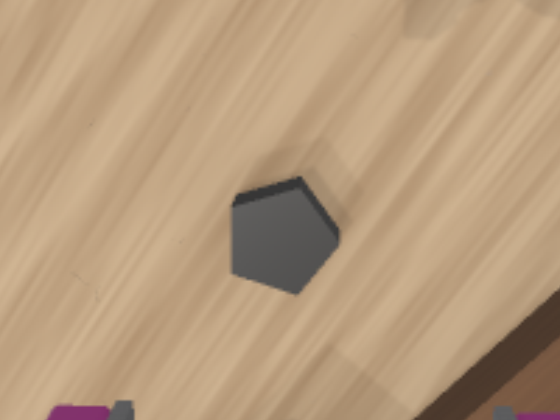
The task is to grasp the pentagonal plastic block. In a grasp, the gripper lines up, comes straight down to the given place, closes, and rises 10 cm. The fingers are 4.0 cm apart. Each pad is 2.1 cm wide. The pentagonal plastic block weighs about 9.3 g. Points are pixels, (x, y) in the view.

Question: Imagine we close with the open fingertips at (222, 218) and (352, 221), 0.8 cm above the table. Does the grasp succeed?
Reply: Yes
